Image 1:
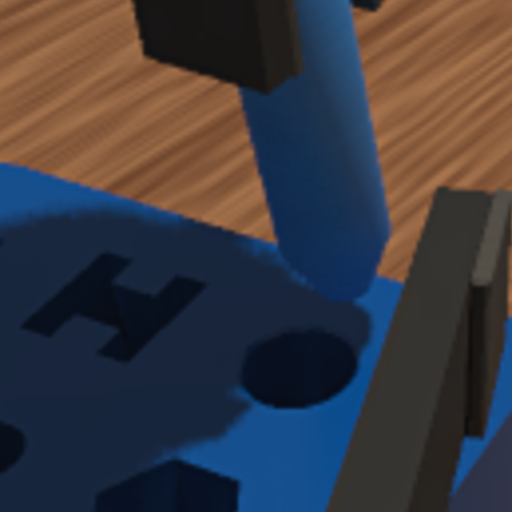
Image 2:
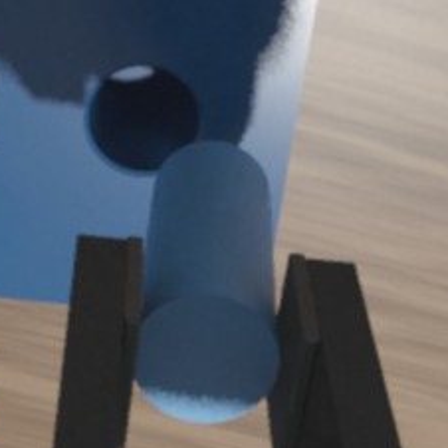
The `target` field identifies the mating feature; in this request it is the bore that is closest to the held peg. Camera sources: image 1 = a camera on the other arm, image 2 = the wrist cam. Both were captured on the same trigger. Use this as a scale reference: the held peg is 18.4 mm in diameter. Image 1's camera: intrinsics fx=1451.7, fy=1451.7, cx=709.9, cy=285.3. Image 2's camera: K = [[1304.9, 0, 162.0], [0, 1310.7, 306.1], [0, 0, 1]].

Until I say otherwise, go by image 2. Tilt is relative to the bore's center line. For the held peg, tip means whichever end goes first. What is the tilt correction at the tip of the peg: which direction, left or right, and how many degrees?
Left, 2°

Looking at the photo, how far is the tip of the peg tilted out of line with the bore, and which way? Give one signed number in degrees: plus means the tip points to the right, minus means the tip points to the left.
2°

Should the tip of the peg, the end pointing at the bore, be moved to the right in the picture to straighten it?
No

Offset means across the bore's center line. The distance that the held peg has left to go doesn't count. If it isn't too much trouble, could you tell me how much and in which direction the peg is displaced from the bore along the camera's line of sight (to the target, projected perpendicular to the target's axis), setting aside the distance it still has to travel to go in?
4.0 mm away from the camera

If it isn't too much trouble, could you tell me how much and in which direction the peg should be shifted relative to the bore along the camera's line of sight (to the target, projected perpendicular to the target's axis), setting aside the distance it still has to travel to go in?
4.0 mm toward the camera

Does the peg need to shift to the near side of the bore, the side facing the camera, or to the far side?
near

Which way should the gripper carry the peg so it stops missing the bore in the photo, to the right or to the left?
It should carry it to the left.

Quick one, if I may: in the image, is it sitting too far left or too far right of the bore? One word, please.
right

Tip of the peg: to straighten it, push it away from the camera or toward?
Toward

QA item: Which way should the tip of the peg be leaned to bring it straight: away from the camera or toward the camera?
The tip should be leaned 2° toward the camera.

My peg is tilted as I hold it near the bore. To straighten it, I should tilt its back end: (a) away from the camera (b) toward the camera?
a
